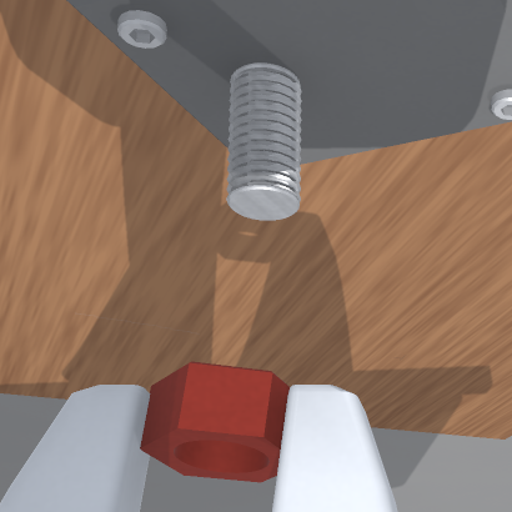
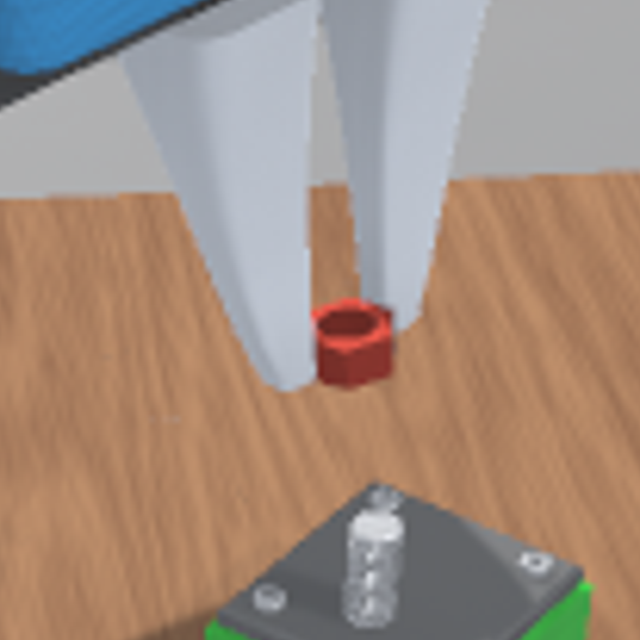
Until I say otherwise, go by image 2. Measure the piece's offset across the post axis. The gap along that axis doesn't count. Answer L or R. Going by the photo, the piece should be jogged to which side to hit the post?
R
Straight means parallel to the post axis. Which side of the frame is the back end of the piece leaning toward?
Left
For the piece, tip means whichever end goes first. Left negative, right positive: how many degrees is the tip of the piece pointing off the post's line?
8°
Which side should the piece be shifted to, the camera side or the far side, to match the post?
The camera side, 4.7 mm.
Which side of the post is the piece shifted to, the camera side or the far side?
The far side, 4.7 mm.
